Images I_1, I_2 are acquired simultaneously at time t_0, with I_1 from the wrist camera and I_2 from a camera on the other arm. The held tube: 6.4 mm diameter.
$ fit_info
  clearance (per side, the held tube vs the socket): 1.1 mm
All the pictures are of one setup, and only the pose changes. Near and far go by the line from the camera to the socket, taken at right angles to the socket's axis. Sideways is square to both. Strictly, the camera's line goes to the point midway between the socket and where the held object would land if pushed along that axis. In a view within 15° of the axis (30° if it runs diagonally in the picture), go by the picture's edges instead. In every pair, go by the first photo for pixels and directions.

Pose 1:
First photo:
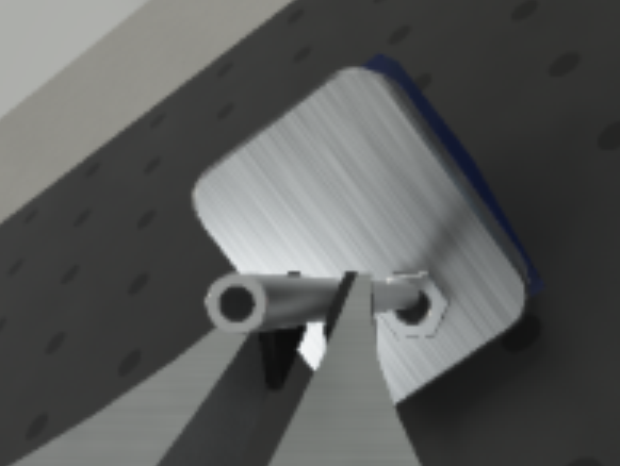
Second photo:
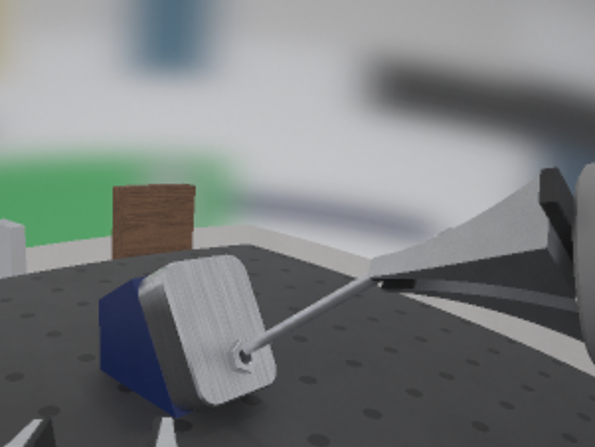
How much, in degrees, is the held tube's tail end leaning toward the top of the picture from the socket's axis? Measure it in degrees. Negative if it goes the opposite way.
12
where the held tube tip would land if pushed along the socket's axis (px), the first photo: (407, 295)
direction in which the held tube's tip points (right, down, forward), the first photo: [0.07, 0.01, 1.00]

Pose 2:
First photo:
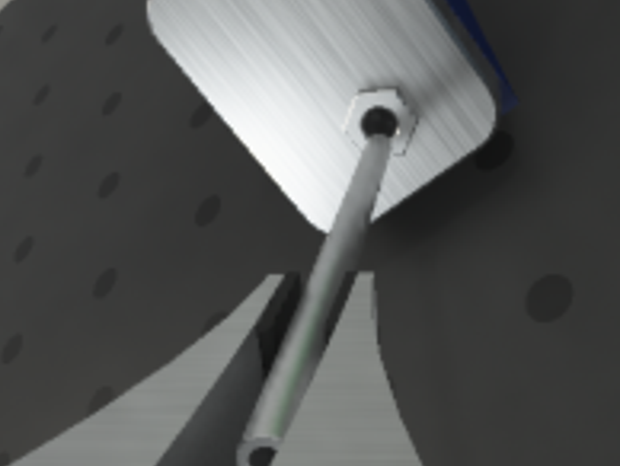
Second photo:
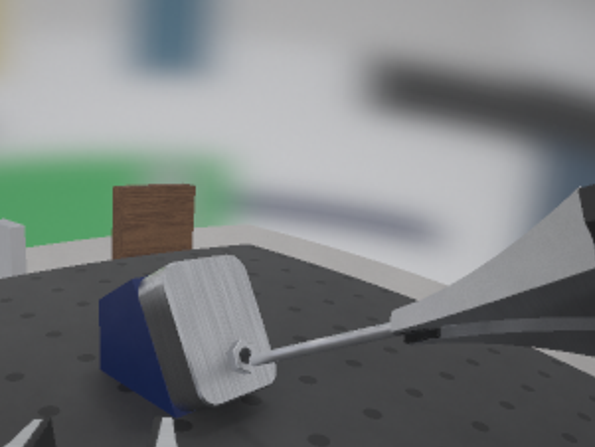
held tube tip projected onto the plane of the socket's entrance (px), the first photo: (382, 140)
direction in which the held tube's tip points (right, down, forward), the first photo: [0.01, -0.41, 0.91]

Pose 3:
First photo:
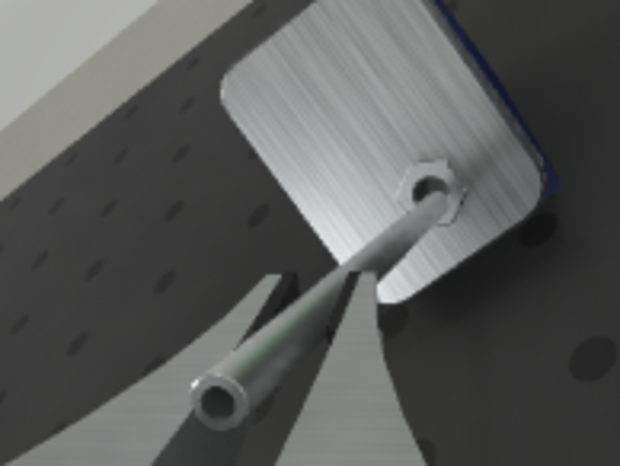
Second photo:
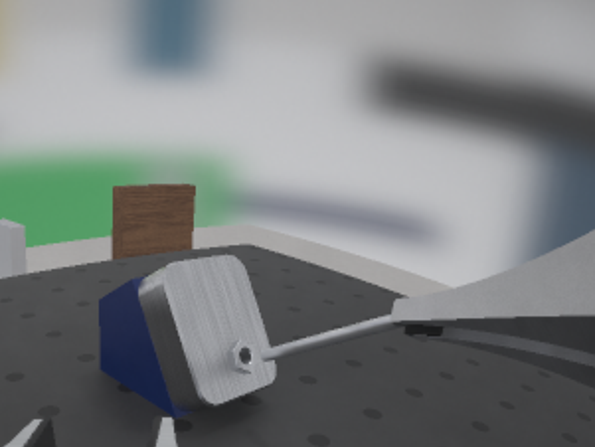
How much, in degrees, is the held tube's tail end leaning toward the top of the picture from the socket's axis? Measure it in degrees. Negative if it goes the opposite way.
-2
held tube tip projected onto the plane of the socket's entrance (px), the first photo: (442, 198)
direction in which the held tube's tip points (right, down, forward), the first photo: [0.15, -0.25, 0.96]

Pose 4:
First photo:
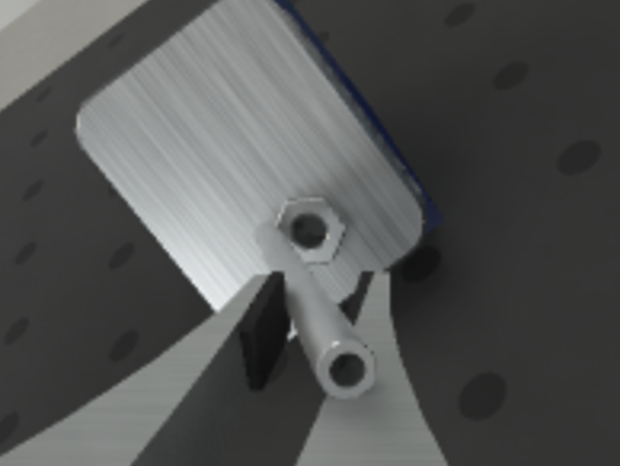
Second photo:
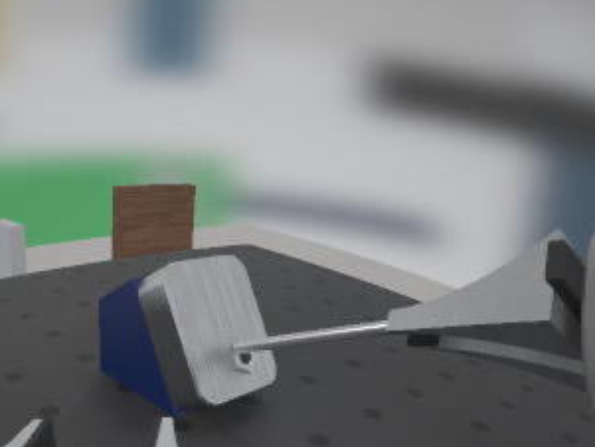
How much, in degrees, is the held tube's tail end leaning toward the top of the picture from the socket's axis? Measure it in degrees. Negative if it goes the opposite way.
1
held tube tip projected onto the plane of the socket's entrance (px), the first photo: (269, 233)
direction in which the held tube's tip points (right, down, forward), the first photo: [-0.28, -0.16, 0.95]

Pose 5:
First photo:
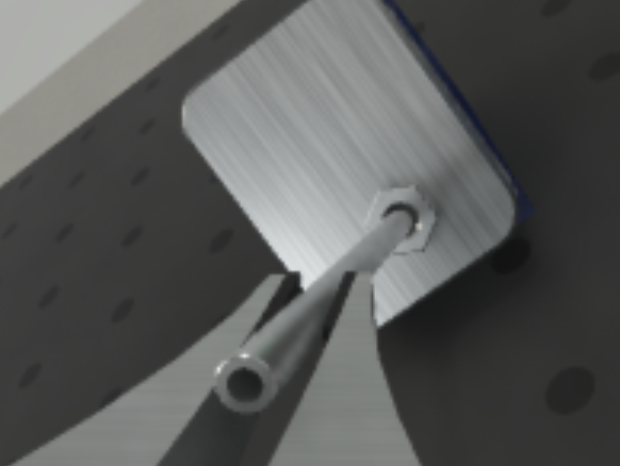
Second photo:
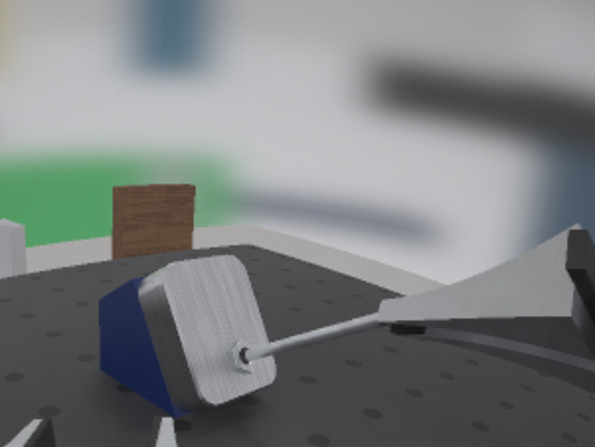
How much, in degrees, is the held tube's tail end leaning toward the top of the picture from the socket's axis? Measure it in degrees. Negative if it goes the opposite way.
0
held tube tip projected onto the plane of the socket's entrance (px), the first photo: (400, 221)
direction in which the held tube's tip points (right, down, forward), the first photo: [0.06, -0.20, 0.98]

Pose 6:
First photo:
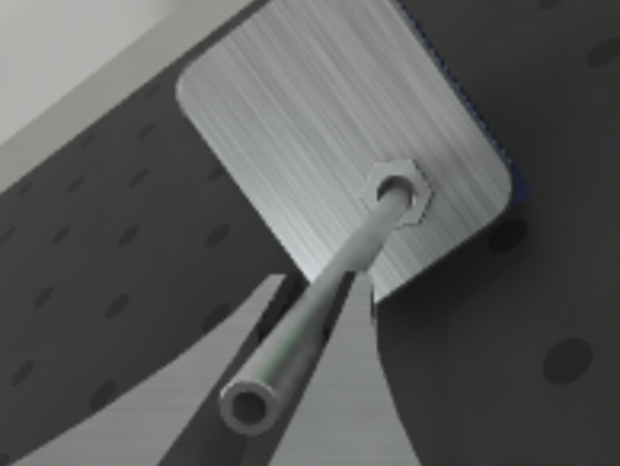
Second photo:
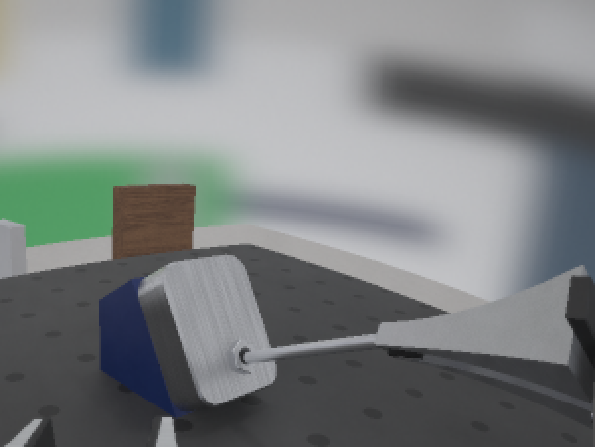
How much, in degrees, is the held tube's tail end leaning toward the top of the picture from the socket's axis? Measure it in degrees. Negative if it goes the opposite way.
-6
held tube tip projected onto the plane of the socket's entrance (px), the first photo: (397, 200)
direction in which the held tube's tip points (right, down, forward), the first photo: [0.05, -0.26, 0.96]
